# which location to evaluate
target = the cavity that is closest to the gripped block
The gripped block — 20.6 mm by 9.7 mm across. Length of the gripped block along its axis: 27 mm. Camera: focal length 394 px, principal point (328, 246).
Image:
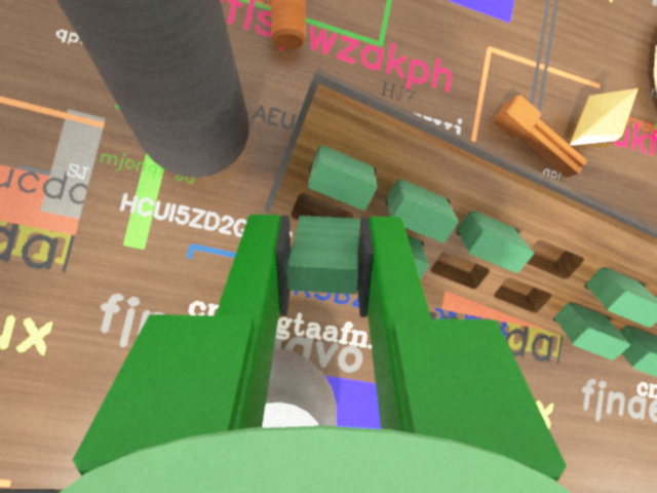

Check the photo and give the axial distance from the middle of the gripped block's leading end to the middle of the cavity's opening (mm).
13.2 mm
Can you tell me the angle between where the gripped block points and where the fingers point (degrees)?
5 degrees
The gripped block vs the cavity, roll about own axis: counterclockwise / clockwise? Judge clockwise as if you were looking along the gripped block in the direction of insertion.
counterclockwise
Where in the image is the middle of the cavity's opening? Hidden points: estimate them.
(322, 215)
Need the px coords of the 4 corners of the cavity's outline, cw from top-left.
(299, 191), (355, 214), (342, 238), (289, 217)
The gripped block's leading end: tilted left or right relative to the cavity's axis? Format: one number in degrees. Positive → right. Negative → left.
2
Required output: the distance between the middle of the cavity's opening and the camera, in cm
14.9 cm
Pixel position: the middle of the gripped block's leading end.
(329, 229)
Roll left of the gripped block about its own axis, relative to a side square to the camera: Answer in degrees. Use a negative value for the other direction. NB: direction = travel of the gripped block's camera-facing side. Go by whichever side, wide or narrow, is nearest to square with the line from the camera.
6
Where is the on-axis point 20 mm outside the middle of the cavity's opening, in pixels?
(318, 241)
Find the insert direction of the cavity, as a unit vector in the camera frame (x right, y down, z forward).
[0.04, -0.50, 0.86]
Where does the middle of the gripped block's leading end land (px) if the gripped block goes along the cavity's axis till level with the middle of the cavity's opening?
(330, 212)
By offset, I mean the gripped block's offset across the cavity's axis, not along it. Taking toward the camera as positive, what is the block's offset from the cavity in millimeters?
1.5 mm
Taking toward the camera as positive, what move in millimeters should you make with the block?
-1.5 mm
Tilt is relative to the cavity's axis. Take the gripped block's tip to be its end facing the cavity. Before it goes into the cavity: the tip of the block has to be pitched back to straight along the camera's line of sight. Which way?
Away from the lens
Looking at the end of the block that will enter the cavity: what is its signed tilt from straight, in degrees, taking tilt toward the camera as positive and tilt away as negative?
6°
